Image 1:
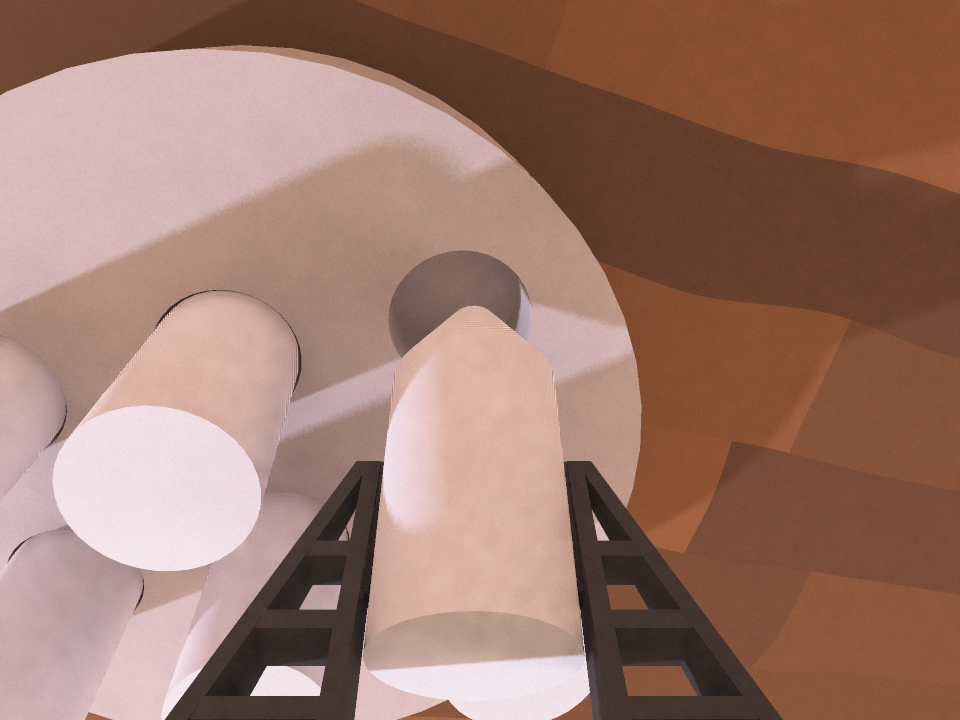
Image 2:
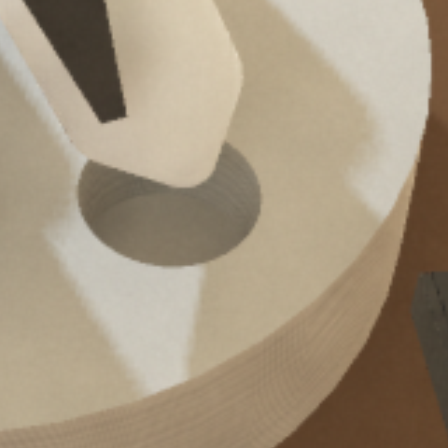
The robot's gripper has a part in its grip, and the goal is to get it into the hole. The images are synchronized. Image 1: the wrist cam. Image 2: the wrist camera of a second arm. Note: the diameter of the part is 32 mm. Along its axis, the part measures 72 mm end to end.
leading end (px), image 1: [473, 322]
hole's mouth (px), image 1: [460, 320]
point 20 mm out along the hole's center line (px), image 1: [469, 356]
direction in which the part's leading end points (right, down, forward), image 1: [0.00, -0.71, 0.71]
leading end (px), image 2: [189, 167]
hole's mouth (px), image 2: [168, 193]
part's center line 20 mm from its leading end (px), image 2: [150, 91]
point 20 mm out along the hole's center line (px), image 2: [172, 120]
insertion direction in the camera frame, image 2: [0.07, 0.71, 0.70]
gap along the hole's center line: 9.3 mm
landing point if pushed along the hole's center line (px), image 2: [187, 200]
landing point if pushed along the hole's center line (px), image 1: [469, 307]
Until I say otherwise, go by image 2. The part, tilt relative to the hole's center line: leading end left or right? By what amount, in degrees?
21° right
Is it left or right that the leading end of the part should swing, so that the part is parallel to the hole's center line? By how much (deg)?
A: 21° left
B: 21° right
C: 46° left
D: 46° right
A
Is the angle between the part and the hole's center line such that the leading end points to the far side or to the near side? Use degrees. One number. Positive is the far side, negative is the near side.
-1
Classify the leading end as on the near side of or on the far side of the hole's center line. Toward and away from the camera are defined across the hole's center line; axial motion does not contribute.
near side
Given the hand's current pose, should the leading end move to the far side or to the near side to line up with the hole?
far side
